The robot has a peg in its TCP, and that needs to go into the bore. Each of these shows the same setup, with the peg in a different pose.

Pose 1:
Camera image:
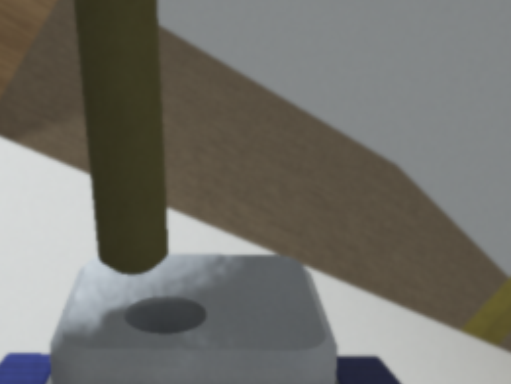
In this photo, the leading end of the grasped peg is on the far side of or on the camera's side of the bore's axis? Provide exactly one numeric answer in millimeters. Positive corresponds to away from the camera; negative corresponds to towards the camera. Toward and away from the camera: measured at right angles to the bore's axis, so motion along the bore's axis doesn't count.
1.0
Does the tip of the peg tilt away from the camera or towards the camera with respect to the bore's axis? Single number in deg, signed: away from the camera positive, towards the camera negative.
7
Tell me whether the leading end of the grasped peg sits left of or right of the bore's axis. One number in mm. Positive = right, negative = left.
-3.7
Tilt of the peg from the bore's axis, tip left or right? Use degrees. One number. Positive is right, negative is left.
3
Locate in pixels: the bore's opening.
(165, 314)

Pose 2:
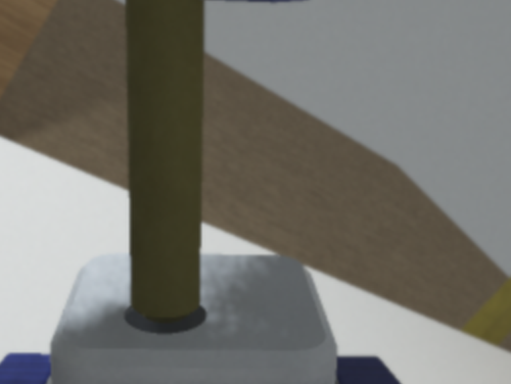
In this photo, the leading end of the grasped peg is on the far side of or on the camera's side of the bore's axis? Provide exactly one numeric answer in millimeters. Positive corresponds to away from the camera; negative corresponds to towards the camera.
0.0
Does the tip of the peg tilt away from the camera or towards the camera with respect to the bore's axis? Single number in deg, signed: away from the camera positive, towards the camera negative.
0
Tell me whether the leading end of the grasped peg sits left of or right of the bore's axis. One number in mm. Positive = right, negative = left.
0.0
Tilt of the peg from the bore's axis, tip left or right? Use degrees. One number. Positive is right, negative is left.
0
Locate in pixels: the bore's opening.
(165, 314)

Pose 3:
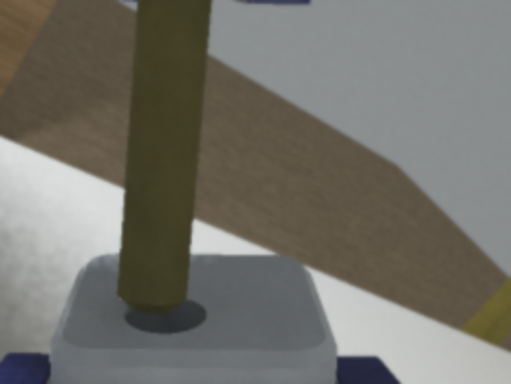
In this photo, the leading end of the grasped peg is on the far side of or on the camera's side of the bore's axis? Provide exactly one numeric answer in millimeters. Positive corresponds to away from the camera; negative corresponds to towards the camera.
-0.3
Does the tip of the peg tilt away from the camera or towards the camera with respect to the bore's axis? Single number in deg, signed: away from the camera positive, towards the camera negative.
-9
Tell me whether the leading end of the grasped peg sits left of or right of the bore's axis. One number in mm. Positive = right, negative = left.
-1.7
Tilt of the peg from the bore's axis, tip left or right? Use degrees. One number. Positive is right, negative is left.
-5
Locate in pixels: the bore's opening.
(165, 314)

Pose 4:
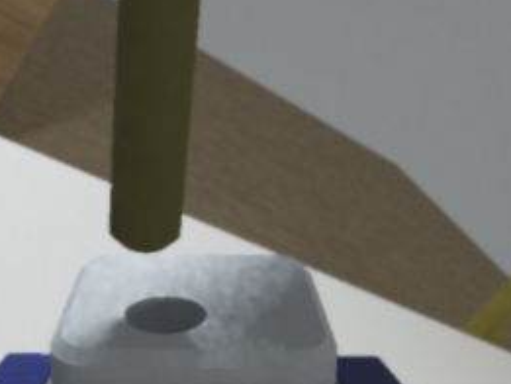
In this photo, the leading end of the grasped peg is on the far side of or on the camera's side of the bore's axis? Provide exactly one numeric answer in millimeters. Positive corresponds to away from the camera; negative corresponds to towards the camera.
-0.2
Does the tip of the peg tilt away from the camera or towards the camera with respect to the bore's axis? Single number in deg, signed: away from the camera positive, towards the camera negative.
5
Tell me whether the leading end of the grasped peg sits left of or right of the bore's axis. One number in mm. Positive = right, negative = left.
-2.5
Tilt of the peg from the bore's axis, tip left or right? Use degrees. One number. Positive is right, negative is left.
-4
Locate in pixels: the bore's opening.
(165, 314)

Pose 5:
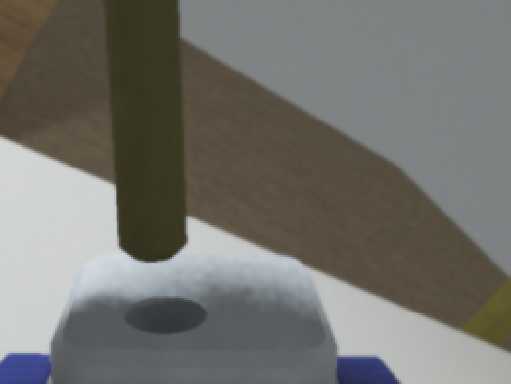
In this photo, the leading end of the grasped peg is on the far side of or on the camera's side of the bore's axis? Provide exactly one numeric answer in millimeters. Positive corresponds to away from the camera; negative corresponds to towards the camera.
3.1
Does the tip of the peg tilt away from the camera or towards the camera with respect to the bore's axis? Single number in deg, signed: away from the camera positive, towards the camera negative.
-2
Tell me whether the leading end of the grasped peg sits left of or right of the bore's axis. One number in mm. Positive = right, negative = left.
-1.4
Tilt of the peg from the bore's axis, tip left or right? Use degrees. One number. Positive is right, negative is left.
2
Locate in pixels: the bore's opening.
(165, 314)

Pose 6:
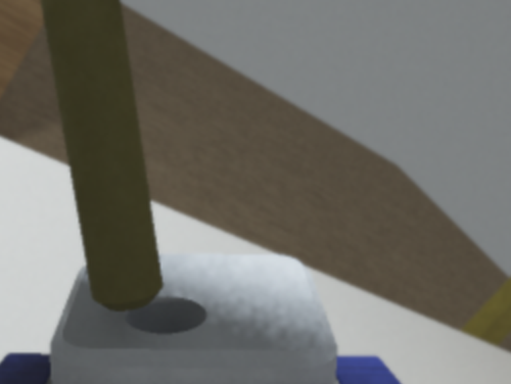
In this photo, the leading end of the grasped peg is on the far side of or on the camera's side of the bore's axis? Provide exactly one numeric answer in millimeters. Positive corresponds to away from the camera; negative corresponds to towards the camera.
-2.3
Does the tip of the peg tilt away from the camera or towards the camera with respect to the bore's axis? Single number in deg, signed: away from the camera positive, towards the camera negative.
-6
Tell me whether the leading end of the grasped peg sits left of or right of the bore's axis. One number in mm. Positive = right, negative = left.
-4.2
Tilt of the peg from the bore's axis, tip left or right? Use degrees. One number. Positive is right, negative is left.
8
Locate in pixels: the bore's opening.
(165, 314)

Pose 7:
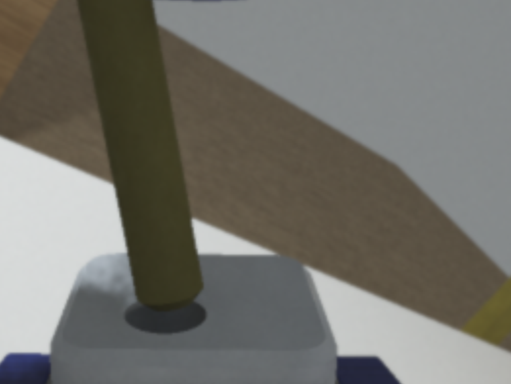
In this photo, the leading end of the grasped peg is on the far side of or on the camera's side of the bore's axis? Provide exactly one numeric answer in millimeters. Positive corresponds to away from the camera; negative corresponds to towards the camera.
1.5
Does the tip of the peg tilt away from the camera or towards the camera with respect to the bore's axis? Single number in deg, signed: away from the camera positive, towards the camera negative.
-6
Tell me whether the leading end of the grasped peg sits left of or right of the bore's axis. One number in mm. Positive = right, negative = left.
0.8
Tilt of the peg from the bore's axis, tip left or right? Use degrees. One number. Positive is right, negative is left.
10
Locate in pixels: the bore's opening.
(165, 314)

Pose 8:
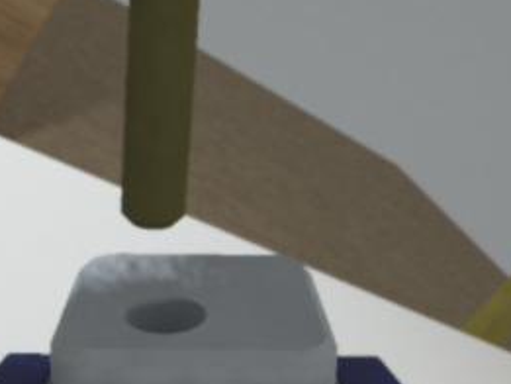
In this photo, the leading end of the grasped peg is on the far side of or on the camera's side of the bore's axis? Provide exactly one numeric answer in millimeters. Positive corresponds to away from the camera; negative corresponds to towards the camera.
9.5
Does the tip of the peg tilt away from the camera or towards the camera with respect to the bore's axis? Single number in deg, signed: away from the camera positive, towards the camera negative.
-1
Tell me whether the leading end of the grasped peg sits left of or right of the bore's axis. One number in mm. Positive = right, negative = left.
-1.6
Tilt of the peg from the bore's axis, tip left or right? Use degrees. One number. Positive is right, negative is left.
-3
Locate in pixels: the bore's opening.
(165, 314)
